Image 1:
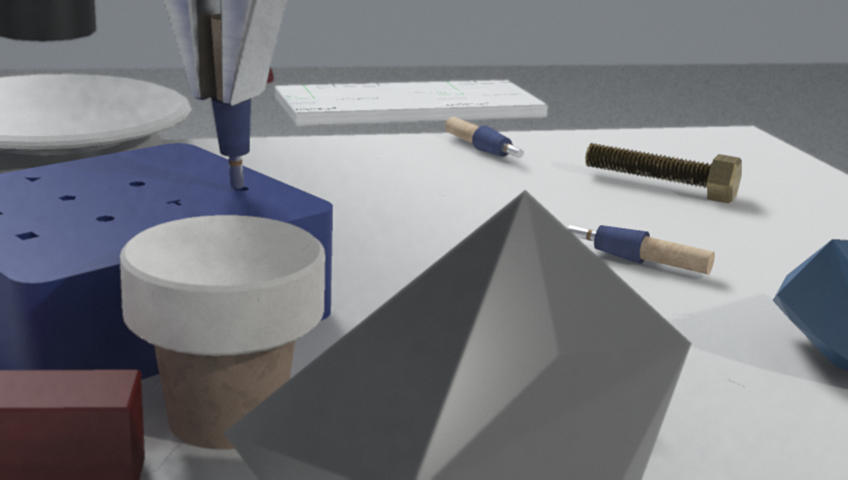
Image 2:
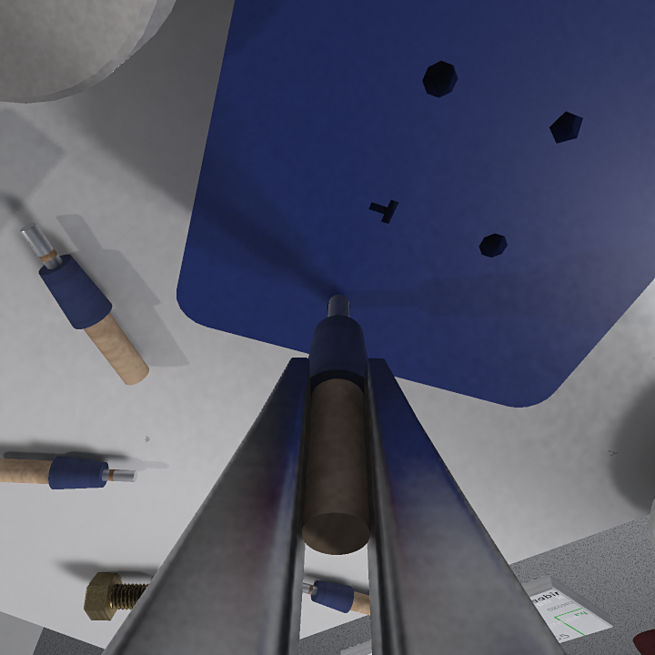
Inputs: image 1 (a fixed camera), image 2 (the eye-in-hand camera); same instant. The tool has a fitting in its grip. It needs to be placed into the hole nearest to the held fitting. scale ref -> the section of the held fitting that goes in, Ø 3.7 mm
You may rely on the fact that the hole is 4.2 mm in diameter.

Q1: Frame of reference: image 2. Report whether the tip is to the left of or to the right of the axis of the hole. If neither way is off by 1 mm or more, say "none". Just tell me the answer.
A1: none
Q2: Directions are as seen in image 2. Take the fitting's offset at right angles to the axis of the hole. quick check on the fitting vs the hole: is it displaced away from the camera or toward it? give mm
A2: toward the camera, 1.7 mm
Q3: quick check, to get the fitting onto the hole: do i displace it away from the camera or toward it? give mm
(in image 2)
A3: away from the camera, 1.7 mm
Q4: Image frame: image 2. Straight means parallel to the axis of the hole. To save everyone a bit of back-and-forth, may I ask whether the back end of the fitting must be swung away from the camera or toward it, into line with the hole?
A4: Away
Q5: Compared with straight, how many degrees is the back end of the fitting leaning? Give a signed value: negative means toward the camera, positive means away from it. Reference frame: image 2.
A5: -5°
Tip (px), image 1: [237, 186]
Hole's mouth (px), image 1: [241, 188]
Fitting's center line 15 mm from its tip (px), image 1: [233, 134]
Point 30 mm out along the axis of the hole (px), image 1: [240, 81]
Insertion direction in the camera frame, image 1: [-0.05, 0.93, 0.35]
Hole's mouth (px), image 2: [338, 306]
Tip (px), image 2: [339, 303]
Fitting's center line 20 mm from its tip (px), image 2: [338, 374]
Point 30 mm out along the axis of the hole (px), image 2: [337, 437]
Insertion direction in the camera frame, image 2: [0.02, -0.64, 0.77]
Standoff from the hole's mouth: 1.2 mm
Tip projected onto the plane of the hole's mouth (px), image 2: [339, 299]
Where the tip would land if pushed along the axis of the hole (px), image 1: [237, 190]
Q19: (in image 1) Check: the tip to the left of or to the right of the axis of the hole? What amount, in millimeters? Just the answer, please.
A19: 1.1 mm left
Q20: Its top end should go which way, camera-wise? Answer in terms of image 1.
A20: Away from the camera.
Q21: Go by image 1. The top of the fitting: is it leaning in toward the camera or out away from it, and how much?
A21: In toward the camera, 4 degrees
